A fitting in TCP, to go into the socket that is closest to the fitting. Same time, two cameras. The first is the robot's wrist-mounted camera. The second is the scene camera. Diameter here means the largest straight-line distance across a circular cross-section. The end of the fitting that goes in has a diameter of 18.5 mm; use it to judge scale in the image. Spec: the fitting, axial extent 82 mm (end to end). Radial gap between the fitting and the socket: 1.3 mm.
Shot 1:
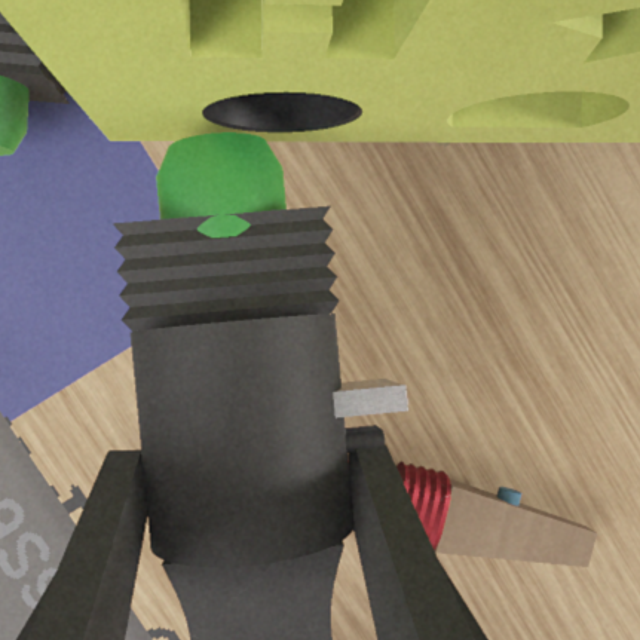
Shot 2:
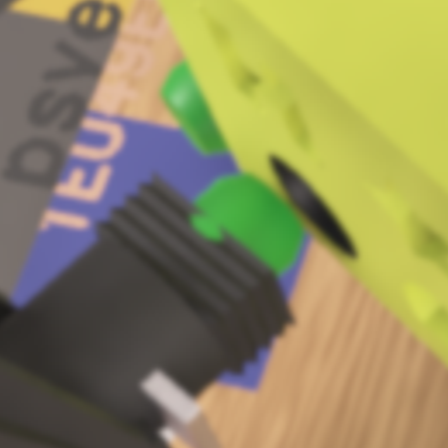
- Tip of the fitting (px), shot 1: [217, 146]
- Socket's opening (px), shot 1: [282, 114]
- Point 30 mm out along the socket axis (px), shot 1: [284, 332]
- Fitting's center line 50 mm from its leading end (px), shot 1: [248, 485]
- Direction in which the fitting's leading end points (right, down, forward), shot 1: [-0.09, -1.00, -0.02]
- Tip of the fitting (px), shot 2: [274, 205]
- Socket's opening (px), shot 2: [313, 207]
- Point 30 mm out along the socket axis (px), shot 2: [176, 321]
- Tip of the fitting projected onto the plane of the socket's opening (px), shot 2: [287, 194]
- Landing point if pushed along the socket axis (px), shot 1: [217, 125]
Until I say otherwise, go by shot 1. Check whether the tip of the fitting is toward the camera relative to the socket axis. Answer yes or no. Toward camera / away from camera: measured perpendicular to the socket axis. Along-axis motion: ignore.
No
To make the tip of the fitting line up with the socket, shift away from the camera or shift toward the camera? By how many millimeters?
Toward, 6.5 mm
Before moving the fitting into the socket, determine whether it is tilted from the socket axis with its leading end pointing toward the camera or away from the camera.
Away
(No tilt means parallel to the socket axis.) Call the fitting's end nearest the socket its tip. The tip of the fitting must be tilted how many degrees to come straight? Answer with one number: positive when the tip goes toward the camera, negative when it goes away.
+2°
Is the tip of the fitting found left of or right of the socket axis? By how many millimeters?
Left, 9.2 mm
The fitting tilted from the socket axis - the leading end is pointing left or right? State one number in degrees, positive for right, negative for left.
-4
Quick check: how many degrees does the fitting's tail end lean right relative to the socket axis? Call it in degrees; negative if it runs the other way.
4
